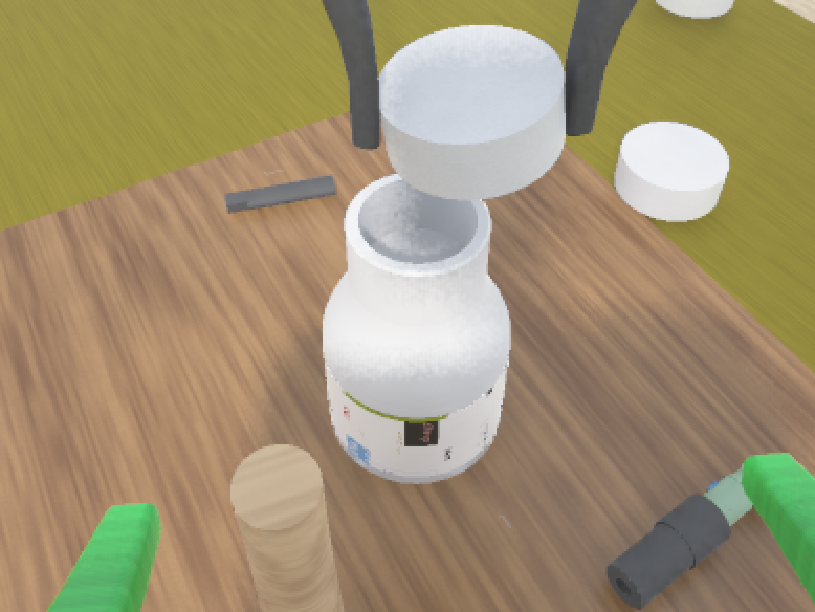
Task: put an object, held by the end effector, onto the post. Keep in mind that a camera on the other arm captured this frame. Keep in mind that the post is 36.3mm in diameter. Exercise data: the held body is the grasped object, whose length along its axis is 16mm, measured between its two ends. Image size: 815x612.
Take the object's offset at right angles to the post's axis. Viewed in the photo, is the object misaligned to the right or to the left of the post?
Right
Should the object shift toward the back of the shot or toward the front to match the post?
Toward the front
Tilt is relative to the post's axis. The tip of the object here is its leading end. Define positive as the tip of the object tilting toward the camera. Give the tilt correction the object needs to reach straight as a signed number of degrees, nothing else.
2
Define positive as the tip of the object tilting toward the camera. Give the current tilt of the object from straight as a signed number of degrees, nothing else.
-2
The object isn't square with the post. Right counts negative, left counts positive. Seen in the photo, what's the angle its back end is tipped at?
8°
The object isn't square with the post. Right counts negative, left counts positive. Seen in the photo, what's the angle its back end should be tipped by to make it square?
-8°
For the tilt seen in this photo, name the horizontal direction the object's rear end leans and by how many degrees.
Left, 8°
